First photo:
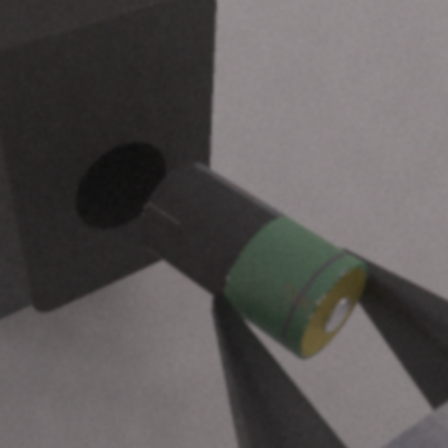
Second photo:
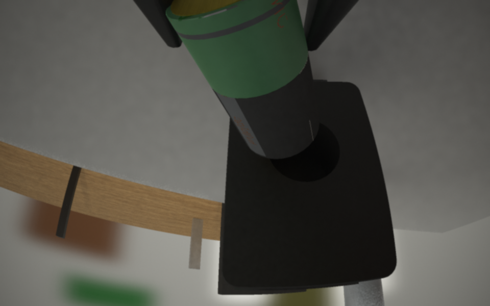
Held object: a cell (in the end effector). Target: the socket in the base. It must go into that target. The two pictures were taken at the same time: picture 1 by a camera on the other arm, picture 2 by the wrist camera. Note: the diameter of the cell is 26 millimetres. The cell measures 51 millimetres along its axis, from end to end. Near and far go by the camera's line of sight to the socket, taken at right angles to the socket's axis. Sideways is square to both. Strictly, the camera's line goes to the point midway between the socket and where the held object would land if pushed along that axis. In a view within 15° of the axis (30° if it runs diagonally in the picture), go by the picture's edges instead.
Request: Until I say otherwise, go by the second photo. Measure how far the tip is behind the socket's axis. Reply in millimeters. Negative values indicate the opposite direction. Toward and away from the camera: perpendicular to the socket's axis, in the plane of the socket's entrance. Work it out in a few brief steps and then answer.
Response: The second photo: tip at (280, 124), socket at (304, 147)
The first photo: tip at (175, 206), socket at (122, 187)
Let g be the gap along the axis, d the offset away from the second photo's camera, and s the offset to the right in the second photo
s ≈ -9.3 mm
In the second photo it looks 5.9 mm out along the axis: 0.52 g + 0.85 d + 0.08 s = 5.9
In the first photo it looks 12.8 mm out along the axis: 0.74 g + 0.53 d - 0.42 s = 12.8
Solving: g = 11.4 mm, d = 0.8 mm
Final answer: 0.8
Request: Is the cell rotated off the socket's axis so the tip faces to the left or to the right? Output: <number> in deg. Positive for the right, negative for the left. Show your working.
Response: Tip at (280, 124)
30 mm back along its center line: (253, 55)
If it were straight, that would be at (281, 52)
The difference has a component of 27.5 px to the left
At about 4.12 px/mm, that's 27.5 / 4.12 = 6.7 mm
Its tail end leans asin(6.7 / 30) = 13° that way, so its tip points to the right
Final answer: 13
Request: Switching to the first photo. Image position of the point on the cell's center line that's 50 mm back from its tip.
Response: (334, 312)
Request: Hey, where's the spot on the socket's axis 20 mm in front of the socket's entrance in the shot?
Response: (163, 232)
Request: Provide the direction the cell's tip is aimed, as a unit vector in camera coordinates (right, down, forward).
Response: [-0.72, -0.50, 0.49]
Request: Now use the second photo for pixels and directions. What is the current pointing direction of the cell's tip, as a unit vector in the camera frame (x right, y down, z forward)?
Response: [0.32, 0.48, 0.82]
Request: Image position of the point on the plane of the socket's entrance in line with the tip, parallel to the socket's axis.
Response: (279, 142)
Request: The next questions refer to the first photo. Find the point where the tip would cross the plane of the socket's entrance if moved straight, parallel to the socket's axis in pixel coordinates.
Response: (151, 182)
